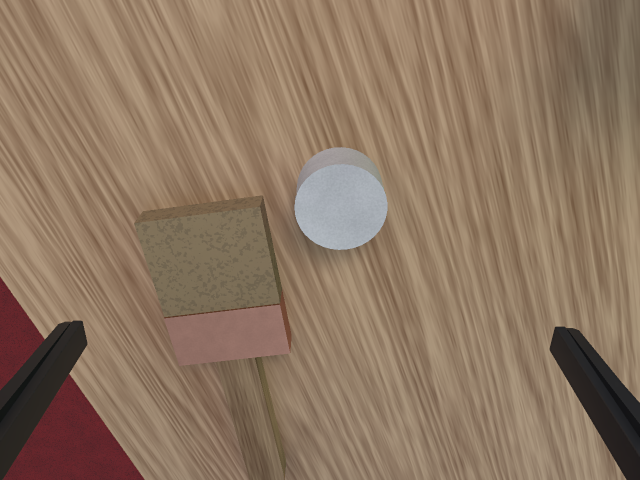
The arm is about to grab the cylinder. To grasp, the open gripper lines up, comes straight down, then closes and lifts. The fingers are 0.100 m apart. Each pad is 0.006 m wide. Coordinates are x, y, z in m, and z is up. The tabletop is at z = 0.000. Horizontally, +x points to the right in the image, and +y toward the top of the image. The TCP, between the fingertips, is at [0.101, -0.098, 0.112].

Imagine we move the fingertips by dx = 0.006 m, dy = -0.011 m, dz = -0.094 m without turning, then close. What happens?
It's held firmly, and lifts cleanly.

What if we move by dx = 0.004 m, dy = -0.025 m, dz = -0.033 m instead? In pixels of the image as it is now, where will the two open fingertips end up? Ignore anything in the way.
[160, 333] and [505, 338]

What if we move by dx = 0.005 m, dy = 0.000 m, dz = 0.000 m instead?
[108, 332] and [574, 338]

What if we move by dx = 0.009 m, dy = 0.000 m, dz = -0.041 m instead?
[172, 245] and [527, 249]
